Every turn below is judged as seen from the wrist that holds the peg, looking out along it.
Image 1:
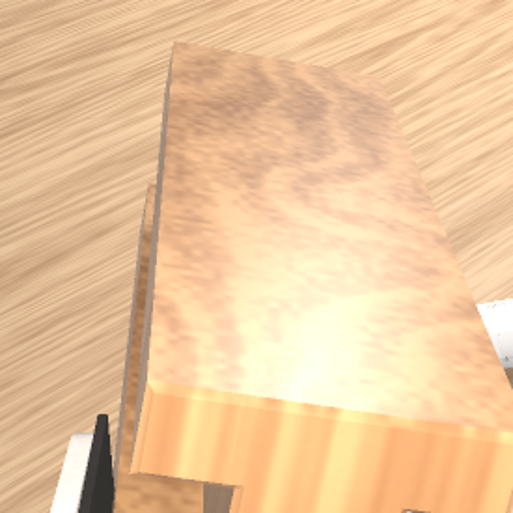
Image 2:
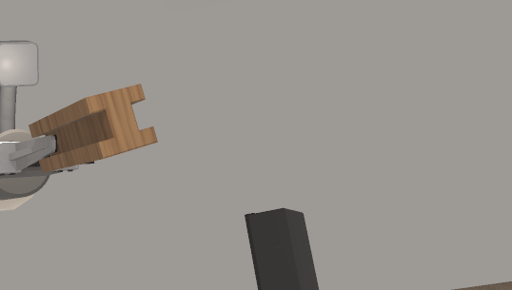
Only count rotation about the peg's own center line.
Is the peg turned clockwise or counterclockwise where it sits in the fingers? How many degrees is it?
Clockwise, 13°
